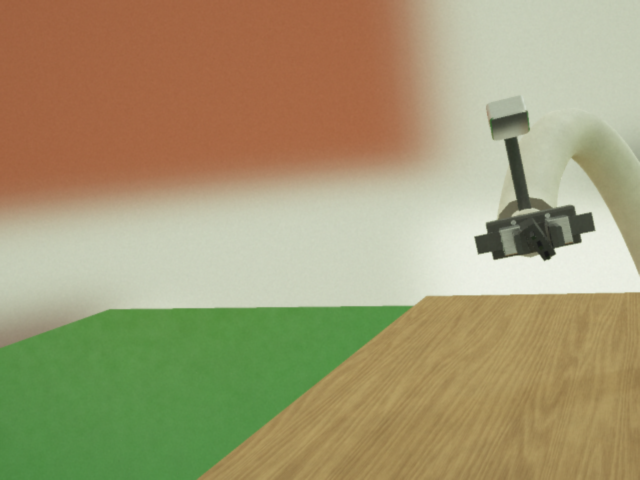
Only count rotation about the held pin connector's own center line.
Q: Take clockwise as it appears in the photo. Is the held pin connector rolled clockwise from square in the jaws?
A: no
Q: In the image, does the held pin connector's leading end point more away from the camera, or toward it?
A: toward
